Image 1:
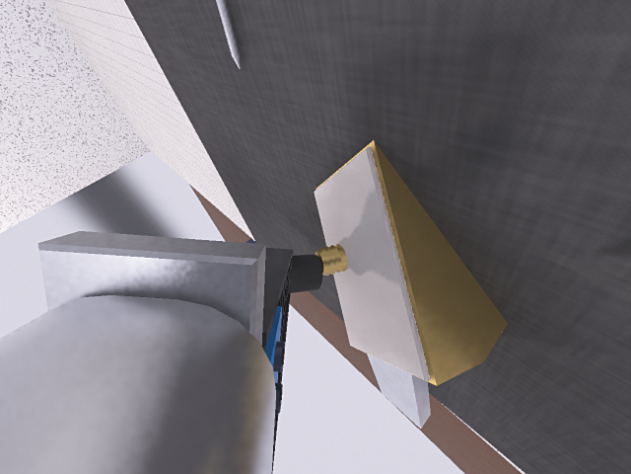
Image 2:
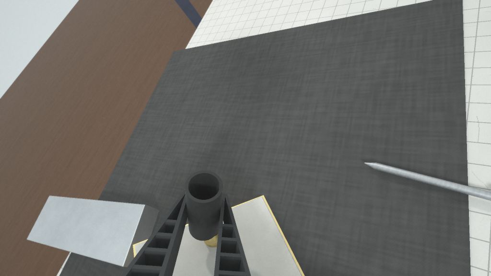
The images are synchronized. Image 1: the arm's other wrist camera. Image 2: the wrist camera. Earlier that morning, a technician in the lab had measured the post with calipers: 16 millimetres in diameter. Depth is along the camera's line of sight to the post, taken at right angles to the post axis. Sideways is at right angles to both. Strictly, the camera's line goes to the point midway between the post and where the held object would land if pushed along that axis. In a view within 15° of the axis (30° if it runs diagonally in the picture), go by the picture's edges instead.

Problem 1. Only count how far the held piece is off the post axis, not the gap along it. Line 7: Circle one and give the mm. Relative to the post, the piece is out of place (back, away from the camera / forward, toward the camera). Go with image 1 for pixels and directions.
Back, away from the camera, 2.0 mm
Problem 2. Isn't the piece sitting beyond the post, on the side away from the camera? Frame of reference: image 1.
Yes
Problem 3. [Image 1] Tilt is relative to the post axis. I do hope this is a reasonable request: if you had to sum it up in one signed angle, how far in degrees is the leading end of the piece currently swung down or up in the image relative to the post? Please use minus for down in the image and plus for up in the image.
-8.4°
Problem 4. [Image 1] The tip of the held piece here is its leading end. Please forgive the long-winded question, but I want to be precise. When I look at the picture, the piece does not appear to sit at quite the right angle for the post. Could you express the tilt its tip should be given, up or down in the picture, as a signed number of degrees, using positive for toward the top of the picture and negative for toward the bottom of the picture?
+8.4°
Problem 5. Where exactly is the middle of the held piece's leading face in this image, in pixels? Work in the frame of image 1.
[315, 271]
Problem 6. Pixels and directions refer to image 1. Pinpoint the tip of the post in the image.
[318, 262]
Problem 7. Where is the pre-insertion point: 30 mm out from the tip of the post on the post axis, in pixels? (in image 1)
[265, 276]
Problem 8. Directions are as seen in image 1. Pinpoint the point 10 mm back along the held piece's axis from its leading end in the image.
[298, 273]
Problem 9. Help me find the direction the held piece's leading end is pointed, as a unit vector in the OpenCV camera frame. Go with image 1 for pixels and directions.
[0.91, -0.02, 0.41]
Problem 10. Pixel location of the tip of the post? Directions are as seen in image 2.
[211, 227]
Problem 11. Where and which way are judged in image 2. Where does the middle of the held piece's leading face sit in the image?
[204, 226]
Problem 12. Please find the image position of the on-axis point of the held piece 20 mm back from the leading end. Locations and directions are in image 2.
[204, 211]
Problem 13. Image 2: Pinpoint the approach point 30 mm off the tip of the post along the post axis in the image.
[204, 205]
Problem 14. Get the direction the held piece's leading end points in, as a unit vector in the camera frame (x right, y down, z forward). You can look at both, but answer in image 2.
[-0.12, 0.67, 0.73]
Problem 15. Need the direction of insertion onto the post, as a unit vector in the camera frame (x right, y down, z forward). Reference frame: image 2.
[0.05, 0.68, 0.73]
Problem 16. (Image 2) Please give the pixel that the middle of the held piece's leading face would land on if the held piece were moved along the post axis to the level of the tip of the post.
[204, 227]
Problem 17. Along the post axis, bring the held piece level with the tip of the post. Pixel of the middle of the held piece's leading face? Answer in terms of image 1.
[319, 270]
